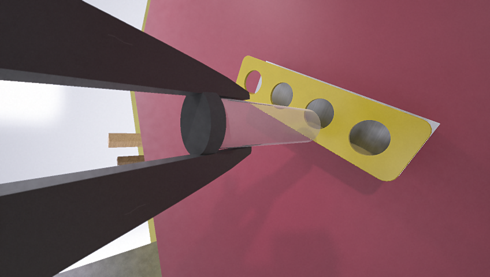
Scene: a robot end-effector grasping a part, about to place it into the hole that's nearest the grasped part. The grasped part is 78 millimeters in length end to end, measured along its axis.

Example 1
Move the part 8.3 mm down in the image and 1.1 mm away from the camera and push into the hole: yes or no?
No. That move goes the wrong way. Tilt the part's rear end 5 degrees towards the camera, pivoting on its leading end. Move the part 8.3 mm up in the image and 1.1 mm away from the camera. Then push it straight in.
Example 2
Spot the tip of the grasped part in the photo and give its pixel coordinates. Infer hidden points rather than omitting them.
(305, 125)
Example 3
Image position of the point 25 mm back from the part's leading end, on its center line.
(281, 125)
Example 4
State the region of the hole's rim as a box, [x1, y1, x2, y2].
[303, 98, 333, 129]
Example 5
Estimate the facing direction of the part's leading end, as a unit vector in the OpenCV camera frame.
[0.76, -0.03, 0.65]
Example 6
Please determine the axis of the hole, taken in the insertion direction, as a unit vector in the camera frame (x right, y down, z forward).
[0.70, -0.06, 0.71]
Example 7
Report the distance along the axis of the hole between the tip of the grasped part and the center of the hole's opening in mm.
20.5 mm
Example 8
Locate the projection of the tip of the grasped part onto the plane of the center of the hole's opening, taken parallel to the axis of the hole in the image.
(318, 125)
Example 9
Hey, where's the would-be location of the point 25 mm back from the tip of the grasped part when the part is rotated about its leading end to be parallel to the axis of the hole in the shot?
(284, 126)
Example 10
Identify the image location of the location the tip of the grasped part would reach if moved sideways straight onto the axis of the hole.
(304, 113)
